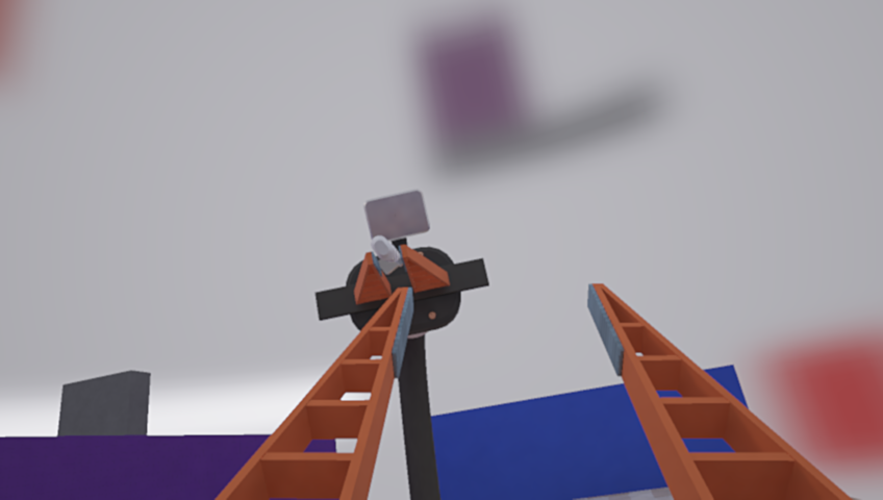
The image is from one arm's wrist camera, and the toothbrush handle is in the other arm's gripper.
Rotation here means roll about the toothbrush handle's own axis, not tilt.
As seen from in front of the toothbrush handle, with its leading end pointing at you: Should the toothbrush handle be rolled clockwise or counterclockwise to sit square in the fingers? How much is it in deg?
clockwise, 28 deg

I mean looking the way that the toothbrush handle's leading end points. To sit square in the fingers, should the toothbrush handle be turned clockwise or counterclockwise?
counterclockwise

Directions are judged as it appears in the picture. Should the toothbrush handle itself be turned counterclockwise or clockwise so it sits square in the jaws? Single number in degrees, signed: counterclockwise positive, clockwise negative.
-28

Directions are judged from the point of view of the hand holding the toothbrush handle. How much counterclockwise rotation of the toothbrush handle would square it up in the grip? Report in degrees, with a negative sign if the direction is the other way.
28
